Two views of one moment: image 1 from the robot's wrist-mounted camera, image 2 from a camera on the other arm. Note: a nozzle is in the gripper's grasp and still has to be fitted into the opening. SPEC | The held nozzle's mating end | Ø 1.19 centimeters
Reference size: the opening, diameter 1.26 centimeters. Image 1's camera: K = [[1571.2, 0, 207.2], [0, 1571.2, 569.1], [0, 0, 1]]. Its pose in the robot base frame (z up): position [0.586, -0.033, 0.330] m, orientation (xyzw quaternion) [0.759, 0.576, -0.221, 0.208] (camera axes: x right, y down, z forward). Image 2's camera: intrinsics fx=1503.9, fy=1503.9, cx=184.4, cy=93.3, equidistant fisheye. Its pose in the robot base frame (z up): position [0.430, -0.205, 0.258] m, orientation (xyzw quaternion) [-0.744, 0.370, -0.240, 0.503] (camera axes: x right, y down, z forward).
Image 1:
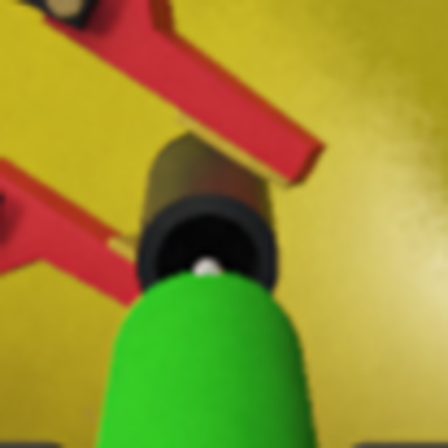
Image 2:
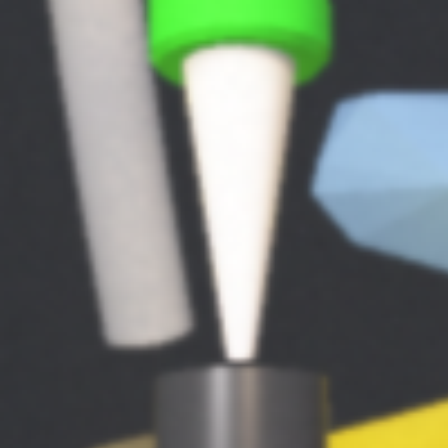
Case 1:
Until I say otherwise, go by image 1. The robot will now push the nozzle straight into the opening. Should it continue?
Yes. It's lined up and straight, so guide it straight in.
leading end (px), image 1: [207, 271]
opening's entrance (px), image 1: [207, 265]
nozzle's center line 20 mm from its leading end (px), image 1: [207, 326]
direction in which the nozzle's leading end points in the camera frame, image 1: [0.00, -0.46, 0.89]
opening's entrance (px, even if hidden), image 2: [241, 380]
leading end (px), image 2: [241, 359]
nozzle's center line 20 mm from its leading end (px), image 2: [240, 169]
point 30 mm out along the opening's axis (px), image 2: [239, 97]
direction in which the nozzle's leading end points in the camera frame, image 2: [-0.01, 0.95, -0.33]
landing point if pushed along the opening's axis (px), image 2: [241, 380]
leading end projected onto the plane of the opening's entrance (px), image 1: [207, 265]
